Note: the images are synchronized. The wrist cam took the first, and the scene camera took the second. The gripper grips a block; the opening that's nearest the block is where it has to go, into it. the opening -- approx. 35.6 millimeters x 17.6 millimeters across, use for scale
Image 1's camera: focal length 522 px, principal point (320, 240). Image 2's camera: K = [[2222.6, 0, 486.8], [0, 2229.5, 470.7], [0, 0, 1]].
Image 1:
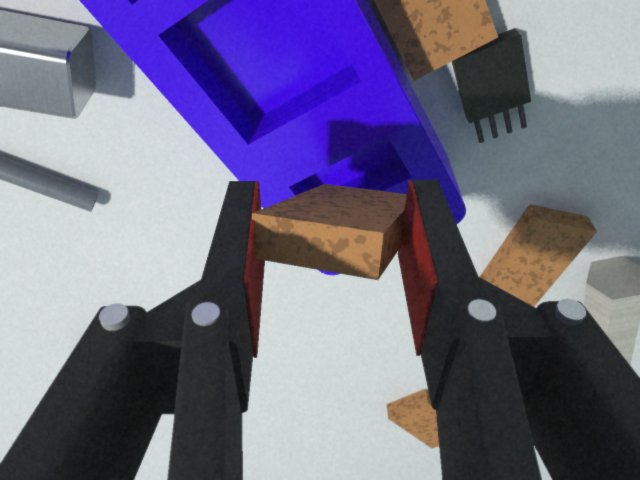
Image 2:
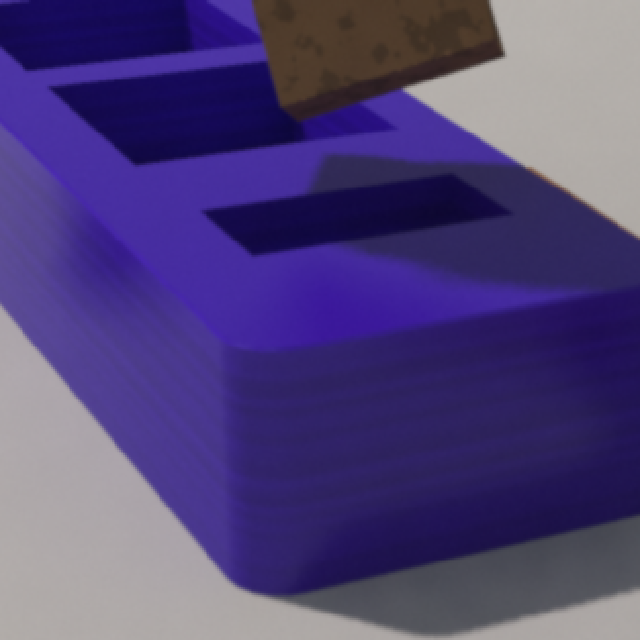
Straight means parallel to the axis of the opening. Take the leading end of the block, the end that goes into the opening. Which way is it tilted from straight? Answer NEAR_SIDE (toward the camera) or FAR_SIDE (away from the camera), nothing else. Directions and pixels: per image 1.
FAR_SIDE
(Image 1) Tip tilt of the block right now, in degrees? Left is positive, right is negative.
-14°
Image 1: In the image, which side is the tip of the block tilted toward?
Right
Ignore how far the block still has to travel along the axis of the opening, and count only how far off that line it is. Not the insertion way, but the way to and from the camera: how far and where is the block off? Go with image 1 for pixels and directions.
3 mm too close to the camera
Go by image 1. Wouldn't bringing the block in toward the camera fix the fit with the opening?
No
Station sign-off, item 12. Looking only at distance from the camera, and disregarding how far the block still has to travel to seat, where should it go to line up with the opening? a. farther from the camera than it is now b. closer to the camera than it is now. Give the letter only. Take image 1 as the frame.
a
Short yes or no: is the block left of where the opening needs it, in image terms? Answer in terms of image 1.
No
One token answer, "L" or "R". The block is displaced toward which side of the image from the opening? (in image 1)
R
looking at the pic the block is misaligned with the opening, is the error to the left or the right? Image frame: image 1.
to the right
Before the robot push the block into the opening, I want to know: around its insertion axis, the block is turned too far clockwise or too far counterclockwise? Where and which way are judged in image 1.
Too far clockwise
